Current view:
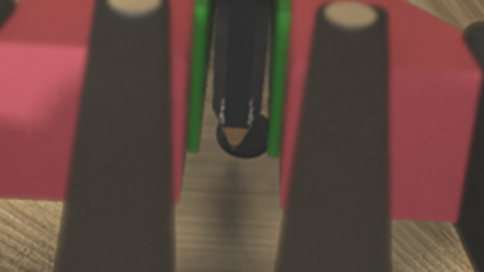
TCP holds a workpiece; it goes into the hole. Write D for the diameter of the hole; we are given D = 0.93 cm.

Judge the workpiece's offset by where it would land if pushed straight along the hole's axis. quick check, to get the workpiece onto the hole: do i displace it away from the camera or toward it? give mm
away from the camera, 4 mm

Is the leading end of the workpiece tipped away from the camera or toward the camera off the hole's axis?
away

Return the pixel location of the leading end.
(234, 148)

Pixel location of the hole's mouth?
(245, 133)

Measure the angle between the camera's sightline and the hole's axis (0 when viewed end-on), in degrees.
35°

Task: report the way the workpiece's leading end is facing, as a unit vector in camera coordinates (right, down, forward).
[-0.09, 0.67, 0.74]

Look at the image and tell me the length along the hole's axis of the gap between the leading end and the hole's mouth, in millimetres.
2 mm

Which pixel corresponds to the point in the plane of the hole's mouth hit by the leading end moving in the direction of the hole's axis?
(233, 156)
